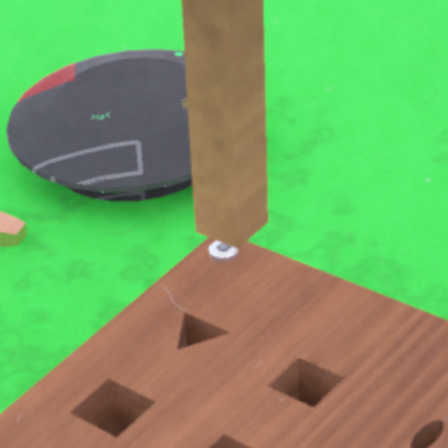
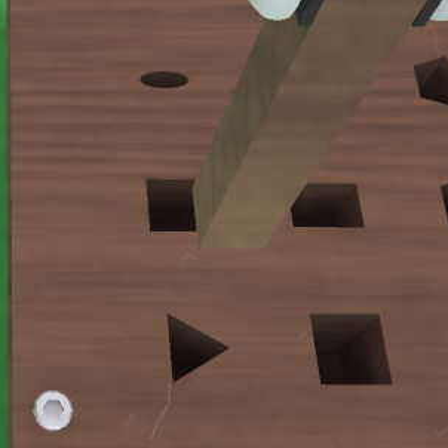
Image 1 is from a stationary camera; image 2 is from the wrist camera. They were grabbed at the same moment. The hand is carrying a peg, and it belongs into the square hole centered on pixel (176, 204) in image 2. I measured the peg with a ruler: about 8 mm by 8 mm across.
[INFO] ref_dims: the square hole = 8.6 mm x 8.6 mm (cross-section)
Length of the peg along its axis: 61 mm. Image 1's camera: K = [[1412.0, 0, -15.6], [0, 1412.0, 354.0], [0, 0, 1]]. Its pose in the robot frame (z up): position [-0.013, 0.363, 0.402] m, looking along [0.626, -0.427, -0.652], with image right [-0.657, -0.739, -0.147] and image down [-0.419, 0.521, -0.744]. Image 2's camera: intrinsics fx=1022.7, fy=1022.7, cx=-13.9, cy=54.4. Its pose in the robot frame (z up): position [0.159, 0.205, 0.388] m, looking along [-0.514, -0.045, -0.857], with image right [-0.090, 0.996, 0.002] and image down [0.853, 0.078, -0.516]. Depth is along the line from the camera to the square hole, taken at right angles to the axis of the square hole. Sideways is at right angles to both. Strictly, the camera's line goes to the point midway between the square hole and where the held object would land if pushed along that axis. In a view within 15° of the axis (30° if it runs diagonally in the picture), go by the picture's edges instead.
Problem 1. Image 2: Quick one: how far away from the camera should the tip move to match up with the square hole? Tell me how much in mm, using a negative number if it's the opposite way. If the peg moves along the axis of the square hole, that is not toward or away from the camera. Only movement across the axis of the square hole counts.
11
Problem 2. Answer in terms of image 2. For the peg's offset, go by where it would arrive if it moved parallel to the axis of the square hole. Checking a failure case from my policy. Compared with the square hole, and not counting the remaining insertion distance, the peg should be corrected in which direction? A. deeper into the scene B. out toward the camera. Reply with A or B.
A
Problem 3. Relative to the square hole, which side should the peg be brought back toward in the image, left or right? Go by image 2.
Left
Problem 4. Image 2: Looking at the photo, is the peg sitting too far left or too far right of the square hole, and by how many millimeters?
Too far right, 7 mm
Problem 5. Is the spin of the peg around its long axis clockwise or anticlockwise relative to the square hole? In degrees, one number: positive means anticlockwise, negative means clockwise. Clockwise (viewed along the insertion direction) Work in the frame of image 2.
0.0
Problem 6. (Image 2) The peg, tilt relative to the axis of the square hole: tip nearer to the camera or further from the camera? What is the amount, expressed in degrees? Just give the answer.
0.0 deg
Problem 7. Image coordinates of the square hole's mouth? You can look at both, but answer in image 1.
(305, 380)
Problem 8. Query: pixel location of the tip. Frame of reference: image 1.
(231, 228)
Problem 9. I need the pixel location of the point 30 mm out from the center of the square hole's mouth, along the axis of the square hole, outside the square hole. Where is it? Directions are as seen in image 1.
(306, 233)
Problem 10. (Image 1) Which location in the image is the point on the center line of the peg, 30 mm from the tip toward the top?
(224, 58)
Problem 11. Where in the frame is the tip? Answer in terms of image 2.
(226, 218)
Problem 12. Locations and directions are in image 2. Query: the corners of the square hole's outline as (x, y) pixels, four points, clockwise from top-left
(146, 178), (201, 178), (207, 230), (150, 230)
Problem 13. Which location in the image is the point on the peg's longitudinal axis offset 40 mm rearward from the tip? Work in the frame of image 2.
(315, 52)
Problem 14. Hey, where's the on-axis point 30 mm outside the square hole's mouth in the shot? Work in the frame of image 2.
(213, 112)
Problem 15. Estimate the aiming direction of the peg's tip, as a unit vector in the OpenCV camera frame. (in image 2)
[0.00, 0.52, 0.86]
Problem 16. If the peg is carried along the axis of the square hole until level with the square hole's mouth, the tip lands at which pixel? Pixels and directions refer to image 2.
(190, 286)
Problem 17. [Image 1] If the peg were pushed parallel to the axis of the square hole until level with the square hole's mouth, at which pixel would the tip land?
(237, 354)
